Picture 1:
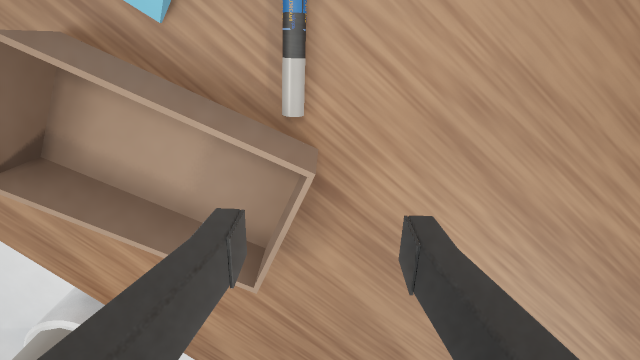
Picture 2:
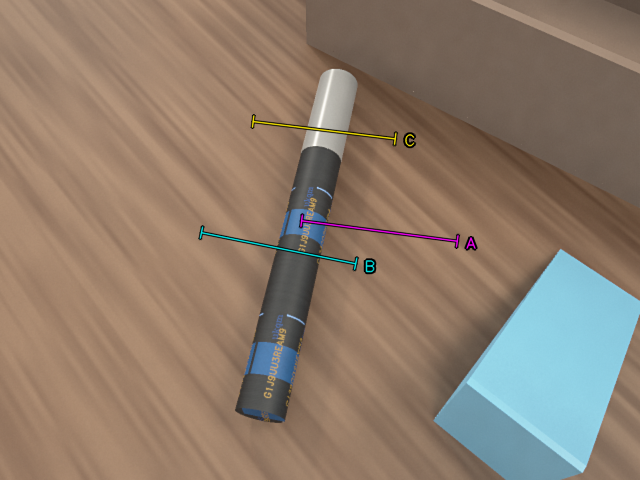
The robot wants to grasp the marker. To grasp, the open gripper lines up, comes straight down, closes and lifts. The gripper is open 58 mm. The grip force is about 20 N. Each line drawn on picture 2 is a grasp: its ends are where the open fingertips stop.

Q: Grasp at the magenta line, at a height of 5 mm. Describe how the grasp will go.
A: A finger hits the marker on the way in.

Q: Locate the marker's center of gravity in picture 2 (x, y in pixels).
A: (305, 223)
